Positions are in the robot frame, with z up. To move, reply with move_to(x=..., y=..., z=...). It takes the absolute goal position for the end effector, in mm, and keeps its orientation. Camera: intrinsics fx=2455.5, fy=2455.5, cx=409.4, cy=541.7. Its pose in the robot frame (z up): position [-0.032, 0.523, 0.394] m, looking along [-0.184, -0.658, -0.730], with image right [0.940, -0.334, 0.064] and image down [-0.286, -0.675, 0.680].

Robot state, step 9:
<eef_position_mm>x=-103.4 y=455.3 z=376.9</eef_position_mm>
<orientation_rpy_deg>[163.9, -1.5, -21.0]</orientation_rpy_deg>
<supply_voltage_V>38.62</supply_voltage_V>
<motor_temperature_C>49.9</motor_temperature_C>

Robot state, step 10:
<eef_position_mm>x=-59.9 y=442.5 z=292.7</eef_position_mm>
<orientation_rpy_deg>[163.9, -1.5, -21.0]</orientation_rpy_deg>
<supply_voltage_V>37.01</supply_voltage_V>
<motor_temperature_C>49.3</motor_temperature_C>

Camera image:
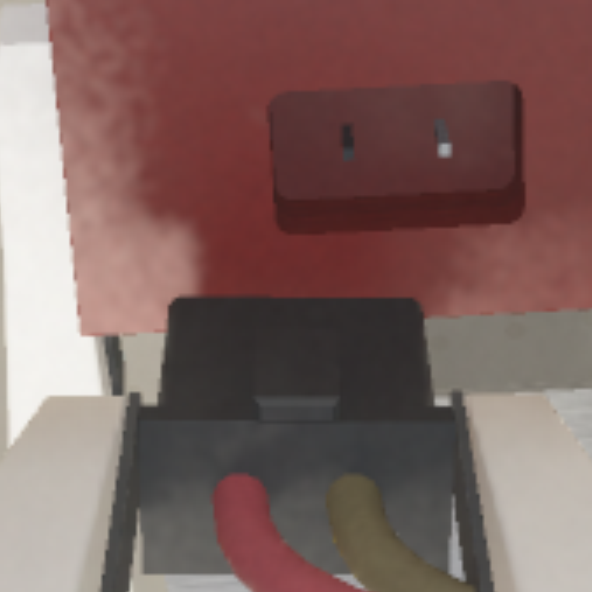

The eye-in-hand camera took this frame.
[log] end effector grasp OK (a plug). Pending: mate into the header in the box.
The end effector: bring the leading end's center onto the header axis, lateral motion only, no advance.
move_to(x=-50.5, y=448.7, z=289.8)
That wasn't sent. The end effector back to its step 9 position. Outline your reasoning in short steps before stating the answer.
Now at x=-59.9 y=442.5 z=292.7
Move by x=-43.5 y=12.8 z=84.2
x: -59.9 - 43.5 = -103.4
y: 442.5 + 12.8 = 455.3
z: 292.7 + 84.2 = 376.9
Final answer: move_to(x=-103.4, y=455.3, z=376.9)
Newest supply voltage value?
37.01 V
